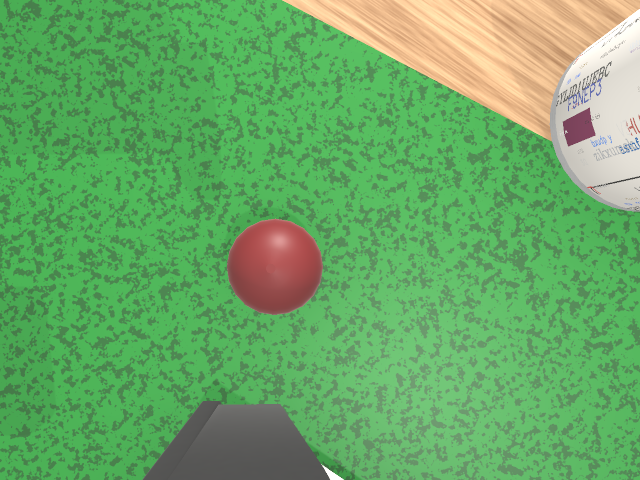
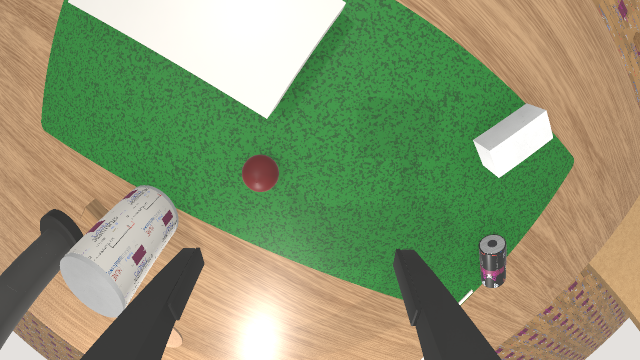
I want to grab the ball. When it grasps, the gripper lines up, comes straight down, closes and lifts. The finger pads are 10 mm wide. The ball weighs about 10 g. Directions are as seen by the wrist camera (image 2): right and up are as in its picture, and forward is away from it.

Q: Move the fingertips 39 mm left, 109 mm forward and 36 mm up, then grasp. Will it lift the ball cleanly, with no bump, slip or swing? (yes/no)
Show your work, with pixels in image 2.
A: Open fingertips: (209, 177) and (311, 176)
Their height above the table: 27 mm
Way in: clear.
The fingers overlap it by 5 mm from their tips.
They meet a corner or a slope.
That's too steep for friction to hold.
Answer: no

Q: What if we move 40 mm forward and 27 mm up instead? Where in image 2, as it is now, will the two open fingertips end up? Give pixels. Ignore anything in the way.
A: (227, 192) and (377, 192)

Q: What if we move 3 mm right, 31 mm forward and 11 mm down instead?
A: (230, 260) and (383, 261)

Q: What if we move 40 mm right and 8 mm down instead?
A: (290, 277) and (471, 267)
